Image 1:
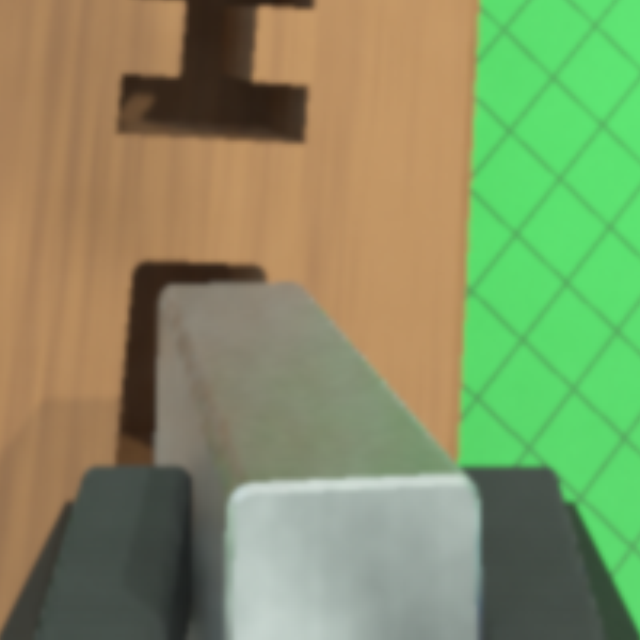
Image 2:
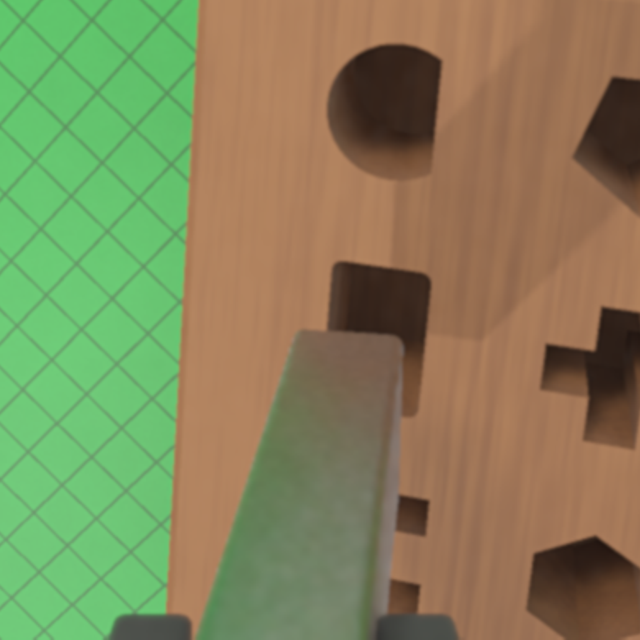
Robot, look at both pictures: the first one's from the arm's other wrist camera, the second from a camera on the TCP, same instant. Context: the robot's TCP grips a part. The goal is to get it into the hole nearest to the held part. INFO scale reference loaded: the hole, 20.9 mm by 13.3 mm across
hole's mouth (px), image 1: [192, 377]
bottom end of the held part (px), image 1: [231, 409]
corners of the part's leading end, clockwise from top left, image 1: [158, 284], [306, 280], [305, 536], [153, 543]
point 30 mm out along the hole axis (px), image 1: [244, 465]
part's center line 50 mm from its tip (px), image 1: [323, 629]
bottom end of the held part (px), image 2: [347, 410]
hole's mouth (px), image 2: [375, 339]
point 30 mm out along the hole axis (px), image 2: [338, 461]
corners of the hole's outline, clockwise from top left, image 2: [332, 258], [432, 273], [417, 419], [320, 402]
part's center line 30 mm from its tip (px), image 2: [314, 573]
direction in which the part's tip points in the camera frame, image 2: [0.15, -0.20, 0.97]
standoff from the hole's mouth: 17 mm
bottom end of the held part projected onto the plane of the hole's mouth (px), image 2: [367, 346]
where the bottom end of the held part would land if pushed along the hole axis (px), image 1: [203, 365]
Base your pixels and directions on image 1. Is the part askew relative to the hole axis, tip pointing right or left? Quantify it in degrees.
right, 3°
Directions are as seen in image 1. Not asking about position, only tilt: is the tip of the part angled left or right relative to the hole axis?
right
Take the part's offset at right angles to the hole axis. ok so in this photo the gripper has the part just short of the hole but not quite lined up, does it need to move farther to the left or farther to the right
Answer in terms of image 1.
farther to the left
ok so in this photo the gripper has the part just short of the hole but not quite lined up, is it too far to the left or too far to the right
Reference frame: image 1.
too far to the right
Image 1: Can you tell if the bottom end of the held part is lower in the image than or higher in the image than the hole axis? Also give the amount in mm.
higher, 1 mm
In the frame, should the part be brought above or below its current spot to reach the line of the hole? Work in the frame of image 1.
Below
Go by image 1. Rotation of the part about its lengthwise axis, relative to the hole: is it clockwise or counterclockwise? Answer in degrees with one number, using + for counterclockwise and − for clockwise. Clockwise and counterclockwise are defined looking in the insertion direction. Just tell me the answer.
4
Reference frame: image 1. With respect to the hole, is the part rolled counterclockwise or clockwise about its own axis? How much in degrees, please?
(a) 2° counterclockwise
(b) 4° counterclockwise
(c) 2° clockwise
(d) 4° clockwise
b
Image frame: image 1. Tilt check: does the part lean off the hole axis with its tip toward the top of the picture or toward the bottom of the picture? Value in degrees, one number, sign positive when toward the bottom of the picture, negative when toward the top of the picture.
0
